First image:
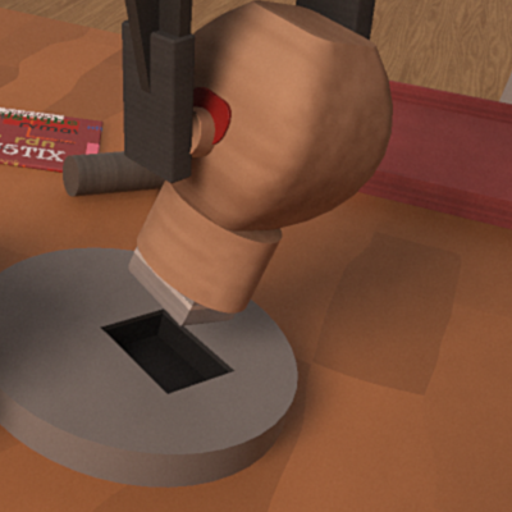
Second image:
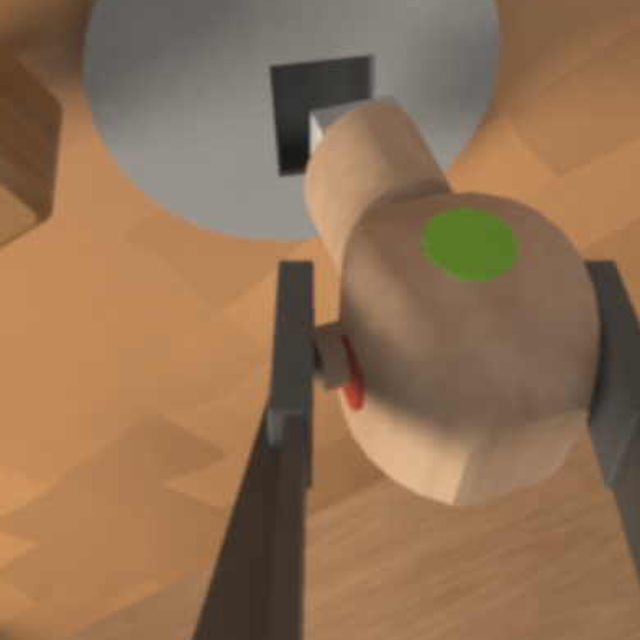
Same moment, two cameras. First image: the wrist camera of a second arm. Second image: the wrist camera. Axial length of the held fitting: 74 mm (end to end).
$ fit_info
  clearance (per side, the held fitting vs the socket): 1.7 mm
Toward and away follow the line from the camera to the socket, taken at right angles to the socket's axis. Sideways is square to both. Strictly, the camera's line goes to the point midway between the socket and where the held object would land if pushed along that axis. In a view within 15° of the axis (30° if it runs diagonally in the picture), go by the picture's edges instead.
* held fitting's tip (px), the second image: [348, 148]
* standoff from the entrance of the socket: 14.8 mm
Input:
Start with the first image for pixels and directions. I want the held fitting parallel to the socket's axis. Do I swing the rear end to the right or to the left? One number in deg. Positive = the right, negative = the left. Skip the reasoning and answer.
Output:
-11
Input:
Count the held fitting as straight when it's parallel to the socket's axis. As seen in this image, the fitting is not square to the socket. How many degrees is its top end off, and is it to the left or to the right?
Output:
11 degrees, to the right
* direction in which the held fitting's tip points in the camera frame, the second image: [-0.33, -0.74, 0.58]
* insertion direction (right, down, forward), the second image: [-0.16, -0.72, 0.68]
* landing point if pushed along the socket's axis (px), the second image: [336, 107]
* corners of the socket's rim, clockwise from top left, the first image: [104, 328], [163, 311], [230, 369], [168, 391]
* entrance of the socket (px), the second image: [324, 119]
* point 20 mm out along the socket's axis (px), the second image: [340, 175]
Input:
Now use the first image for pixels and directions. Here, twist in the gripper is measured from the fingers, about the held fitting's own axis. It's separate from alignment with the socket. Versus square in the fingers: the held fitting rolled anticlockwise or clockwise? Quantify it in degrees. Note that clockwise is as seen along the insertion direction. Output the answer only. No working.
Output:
clockwise, 2 deg
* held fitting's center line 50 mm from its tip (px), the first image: [263, 123]
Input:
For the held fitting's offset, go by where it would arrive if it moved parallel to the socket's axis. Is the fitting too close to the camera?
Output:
No.
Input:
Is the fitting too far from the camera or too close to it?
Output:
Too far from the camera, by 3.8 mm.
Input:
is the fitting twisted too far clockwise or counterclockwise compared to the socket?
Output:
clockwise
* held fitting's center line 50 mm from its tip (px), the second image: [451, 338]
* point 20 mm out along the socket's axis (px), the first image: [180, 286]
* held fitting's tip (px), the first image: [177, 295]
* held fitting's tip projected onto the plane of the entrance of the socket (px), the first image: [166, 340]
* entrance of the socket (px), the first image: [165, 348]
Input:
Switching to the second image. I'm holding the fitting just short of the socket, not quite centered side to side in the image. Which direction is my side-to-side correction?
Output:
Leftward.
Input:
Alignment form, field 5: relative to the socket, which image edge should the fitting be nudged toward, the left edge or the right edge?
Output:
Left edge
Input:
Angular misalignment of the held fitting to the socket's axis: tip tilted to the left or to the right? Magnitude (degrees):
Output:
left, 9 deg
